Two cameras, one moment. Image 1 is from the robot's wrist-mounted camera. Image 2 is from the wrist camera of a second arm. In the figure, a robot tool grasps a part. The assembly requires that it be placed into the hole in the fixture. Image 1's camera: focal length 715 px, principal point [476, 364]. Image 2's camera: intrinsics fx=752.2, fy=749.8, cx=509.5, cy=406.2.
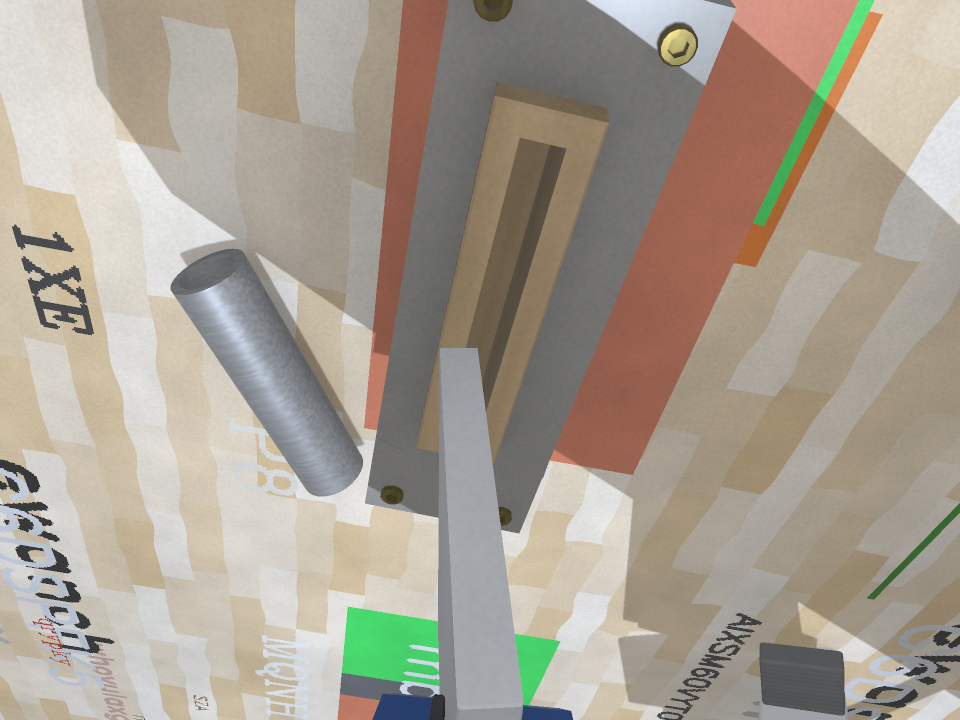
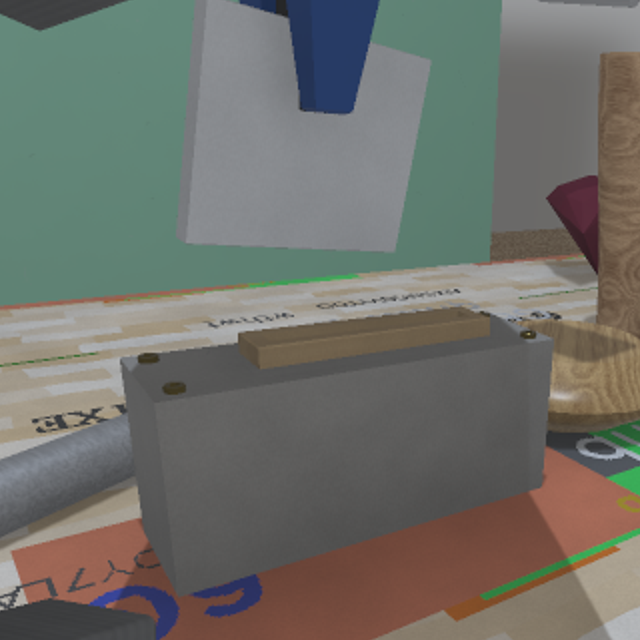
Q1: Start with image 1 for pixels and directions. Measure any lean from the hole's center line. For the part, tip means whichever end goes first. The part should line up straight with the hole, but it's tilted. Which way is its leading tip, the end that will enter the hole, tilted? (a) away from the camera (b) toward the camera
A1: a
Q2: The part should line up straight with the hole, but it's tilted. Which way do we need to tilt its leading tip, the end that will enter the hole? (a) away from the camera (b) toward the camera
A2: b
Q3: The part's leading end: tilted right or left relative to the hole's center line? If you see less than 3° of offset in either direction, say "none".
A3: left
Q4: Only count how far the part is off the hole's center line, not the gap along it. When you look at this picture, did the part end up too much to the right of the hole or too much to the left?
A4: left
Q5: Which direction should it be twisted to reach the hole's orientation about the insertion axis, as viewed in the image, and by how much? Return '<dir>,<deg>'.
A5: clockwise,9.8
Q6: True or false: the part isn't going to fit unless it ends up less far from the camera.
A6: True
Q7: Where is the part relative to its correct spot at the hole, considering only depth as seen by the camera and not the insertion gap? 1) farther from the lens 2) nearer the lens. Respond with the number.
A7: 1
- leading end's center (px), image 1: [454, 506]
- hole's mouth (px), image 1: [494, 317]
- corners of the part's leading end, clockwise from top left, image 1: [439, 347], [477, 346], [465, 624], [437, 625]
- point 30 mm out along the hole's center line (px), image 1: [479, 456]
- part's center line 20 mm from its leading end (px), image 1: [461, 615]
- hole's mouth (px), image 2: [372, 324]
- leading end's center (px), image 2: [296, 246]
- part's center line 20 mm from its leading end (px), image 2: [308, 164]
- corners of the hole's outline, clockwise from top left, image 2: [260, 334], [457, 310], [469, 315], [269, 340]
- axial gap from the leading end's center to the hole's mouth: 22.5 mm
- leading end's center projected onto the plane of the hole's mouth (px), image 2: [300, 332]
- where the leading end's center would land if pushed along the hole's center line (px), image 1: [467, 406]
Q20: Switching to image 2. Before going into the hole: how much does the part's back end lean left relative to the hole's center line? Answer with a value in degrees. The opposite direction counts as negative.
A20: -10.3
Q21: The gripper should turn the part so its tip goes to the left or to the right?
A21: So the tip goes to the right.
